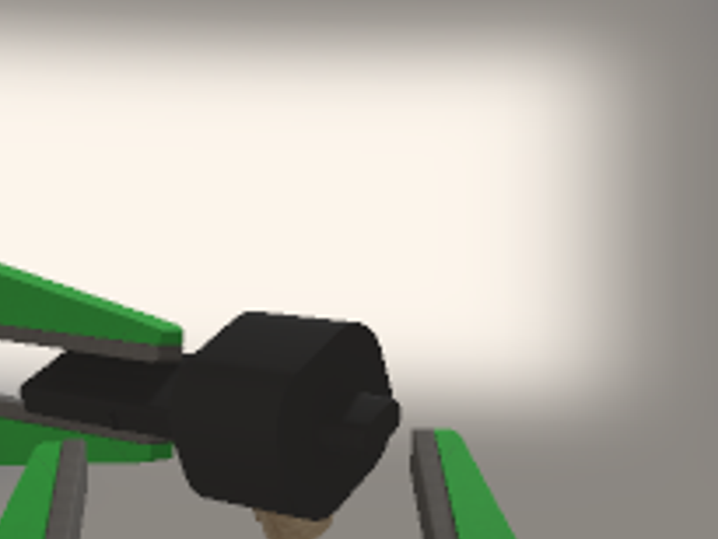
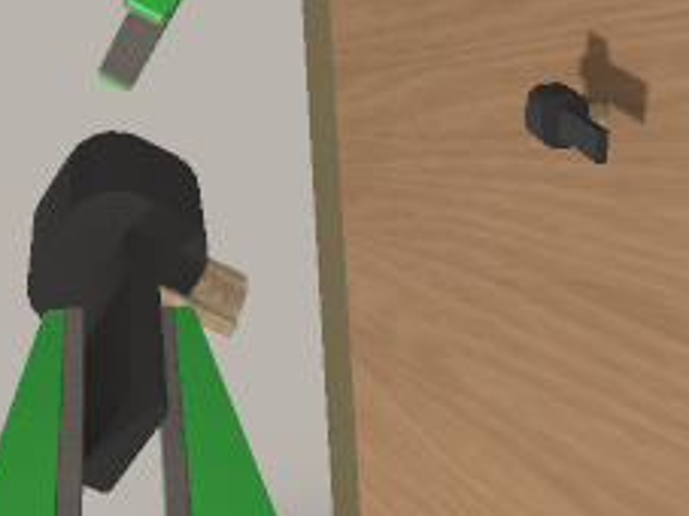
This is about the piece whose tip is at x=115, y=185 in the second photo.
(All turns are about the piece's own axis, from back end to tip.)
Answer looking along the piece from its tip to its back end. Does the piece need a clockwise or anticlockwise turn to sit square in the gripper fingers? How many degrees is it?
Clockwise, 31°

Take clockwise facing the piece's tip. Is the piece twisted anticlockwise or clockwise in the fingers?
Anticlockwise

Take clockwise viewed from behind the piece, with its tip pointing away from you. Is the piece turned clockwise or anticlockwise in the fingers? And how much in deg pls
Clockwise, 31°
